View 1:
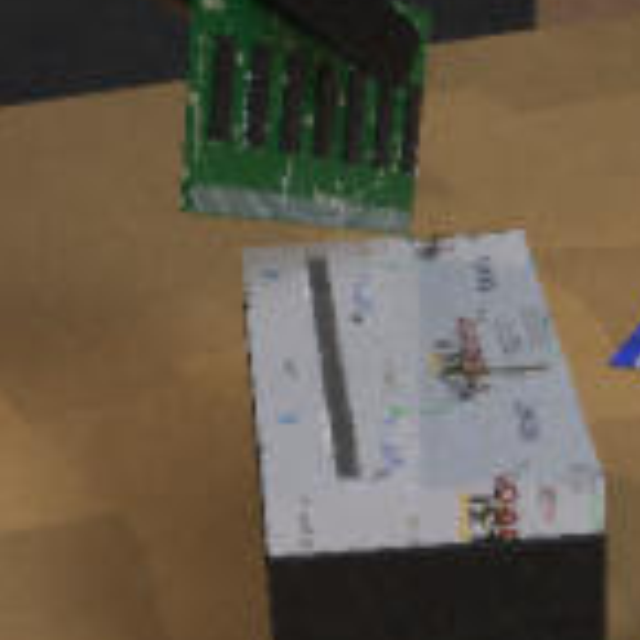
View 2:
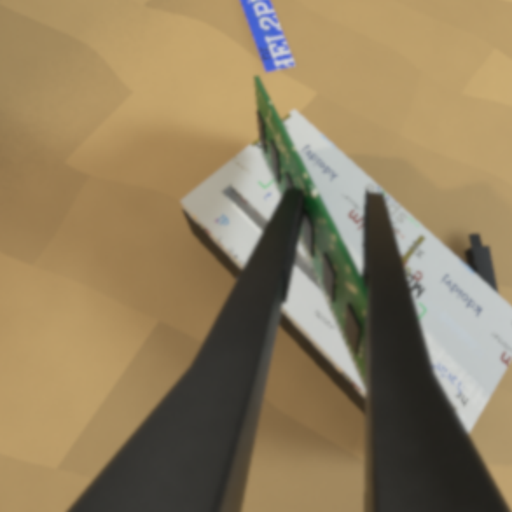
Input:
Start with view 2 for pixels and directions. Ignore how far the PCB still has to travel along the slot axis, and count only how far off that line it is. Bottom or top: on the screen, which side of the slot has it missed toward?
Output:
top
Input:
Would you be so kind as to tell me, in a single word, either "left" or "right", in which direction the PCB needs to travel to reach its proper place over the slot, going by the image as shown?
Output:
right
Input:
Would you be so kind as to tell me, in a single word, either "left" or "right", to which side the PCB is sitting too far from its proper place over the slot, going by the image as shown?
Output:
left
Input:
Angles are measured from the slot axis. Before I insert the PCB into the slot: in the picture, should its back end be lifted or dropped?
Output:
Dropped
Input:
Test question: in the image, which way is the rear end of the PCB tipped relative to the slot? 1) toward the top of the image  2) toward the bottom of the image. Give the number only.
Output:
1
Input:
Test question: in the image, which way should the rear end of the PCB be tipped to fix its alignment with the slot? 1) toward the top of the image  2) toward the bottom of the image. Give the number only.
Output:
2
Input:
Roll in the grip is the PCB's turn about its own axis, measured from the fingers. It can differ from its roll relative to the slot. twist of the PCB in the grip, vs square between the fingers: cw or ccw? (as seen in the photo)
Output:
ccw
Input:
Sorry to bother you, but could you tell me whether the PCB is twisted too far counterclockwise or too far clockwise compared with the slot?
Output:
Clockwise
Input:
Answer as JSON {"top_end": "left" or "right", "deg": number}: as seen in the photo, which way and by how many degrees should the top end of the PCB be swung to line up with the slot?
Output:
{"top_end": "right", "deg": 6}
